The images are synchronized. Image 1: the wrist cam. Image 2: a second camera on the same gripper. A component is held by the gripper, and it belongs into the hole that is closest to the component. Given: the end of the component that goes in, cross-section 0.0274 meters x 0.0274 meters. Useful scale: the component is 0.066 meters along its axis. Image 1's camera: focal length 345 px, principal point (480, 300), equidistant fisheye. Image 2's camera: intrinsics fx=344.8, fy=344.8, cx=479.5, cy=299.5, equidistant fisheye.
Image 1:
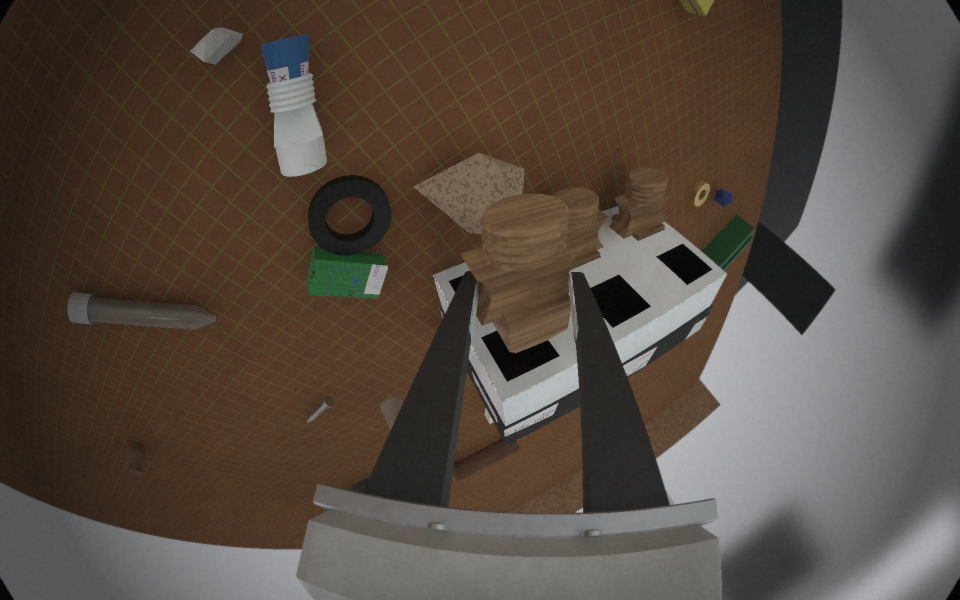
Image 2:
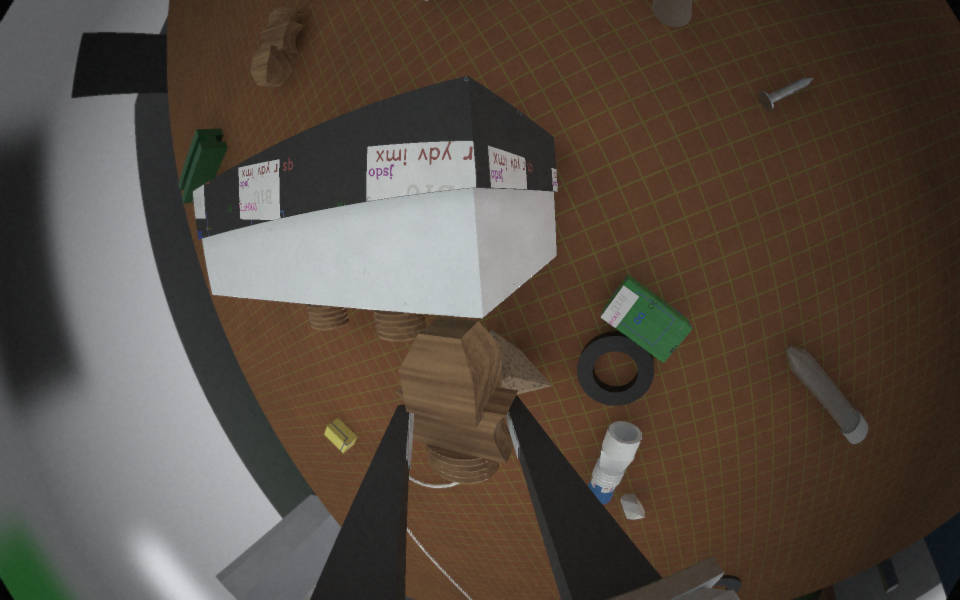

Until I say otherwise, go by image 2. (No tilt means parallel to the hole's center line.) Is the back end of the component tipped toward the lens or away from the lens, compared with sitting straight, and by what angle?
Away from the lens, 3°

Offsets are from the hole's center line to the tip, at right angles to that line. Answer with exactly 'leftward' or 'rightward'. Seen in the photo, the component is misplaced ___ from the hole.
leftward

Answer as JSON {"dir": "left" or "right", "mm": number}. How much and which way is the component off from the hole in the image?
{"dir": "left", "mm": 2.3}

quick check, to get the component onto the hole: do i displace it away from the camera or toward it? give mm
away from the camera, 1.0 mm
